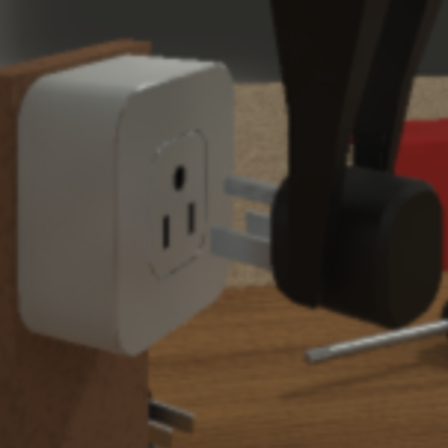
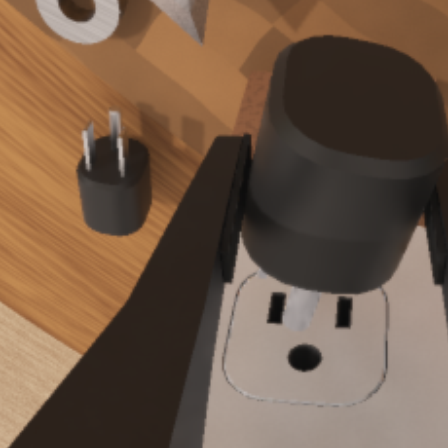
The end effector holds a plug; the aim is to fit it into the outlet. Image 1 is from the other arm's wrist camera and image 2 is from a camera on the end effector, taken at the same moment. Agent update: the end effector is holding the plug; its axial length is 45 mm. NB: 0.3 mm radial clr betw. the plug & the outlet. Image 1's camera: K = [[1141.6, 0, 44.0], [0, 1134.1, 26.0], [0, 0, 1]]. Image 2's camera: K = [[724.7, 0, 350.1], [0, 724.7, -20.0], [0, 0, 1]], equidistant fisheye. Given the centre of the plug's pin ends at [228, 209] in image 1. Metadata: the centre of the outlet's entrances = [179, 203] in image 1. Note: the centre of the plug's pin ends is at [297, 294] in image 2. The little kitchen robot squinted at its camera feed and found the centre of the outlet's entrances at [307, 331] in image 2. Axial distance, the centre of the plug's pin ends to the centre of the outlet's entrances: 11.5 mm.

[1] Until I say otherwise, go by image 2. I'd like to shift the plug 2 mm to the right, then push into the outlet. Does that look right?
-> Not yet. Tilt the plug's back end 13 deg to the left, pivoting on its tip. Roll it 4 deg clockwise, as seen from its back end. Then make that move, and guide it straight in.
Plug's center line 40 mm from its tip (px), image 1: [391, 250]
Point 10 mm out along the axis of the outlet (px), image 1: [219, 210]
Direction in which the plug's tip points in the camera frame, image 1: [-0.68, -0.09, 0.72]
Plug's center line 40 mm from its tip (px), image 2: [353, 123]
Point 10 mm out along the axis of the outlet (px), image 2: [306, 299]
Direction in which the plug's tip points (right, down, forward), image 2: [-0.24, 0.86, 0.45]
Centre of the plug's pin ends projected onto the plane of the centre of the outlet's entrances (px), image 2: [299, 331]
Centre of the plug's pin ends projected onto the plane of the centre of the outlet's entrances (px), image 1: [182, 201]
